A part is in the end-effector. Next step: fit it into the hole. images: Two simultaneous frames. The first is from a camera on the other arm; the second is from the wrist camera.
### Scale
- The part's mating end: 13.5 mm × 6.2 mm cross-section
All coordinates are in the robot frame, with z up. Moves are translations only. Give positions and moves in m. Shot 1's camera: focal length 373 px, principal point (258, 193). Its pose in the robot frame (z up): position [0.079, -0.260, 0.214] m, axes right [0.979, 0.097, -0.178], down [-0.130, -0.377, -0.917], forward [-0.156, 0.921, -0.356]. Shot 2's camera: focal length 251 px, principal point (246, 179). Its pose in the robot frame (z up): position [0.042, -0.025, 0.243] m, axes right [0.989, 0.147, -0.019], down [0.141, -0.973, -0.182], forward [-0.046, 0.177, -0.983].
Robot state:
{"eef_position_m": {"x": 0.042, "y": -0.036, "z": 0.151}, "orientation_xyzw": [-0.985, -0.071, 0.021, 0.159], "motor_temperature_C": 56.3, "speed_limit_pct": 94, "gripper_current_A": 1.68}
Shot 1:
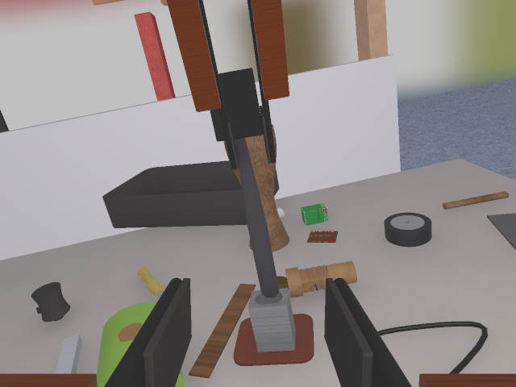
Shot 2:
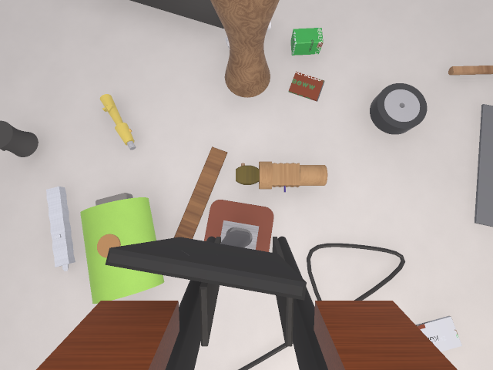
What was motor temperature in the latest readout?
56.3 C
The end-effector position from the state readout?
{"x": 0.042, "y": -0.036, "z": 0.151}
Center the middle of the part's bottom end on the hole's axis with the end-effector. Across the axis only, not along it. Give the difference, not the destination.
{"x": -0.002, "y": -0.002, "z": 0.000}
